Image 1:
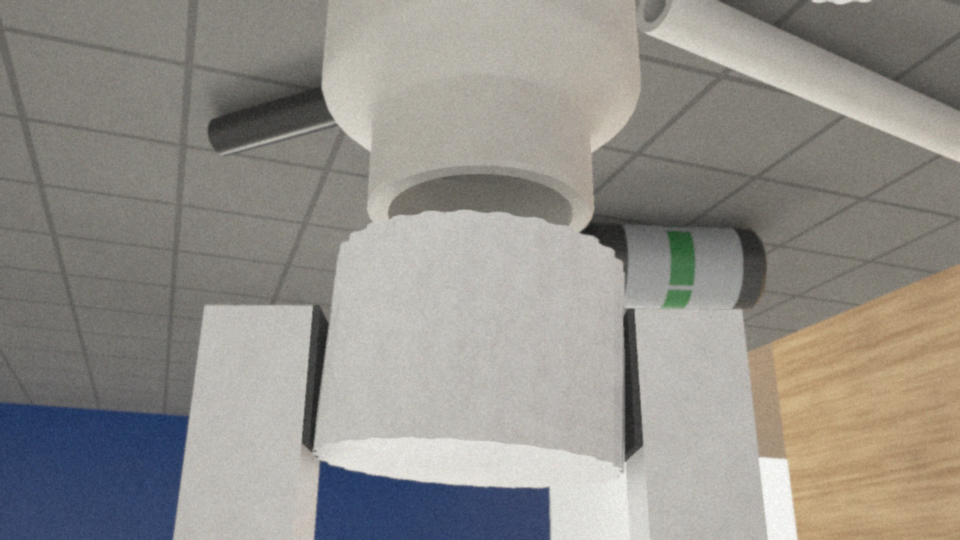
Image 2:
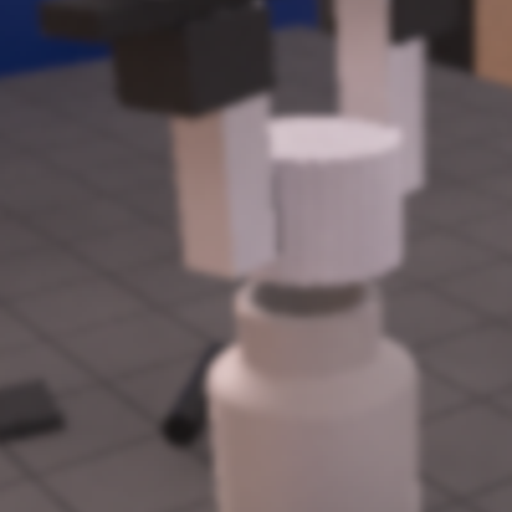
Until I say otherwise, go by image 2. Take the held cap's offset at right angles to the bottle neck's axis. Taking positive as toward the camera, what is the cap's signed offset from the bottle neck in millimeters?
+1.4 mm
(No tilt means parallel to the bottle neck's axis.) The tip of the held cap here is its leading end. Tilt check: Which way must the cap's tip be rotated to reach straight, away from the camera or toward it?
The tip must be rotated 3° away from the camera.
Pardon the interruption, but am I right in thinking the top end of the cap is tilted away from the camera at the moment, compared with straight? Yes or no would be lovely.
Yes
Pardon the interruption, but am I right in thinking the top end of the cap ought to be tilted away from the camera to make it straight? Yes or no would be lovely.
No
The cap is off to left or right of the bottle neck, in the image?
Right
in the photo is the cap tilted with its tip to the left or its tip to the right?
left
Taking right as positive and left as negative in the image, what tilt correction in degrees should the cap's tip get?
2°
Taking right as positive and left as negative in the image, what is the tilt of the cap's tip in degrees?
-2°
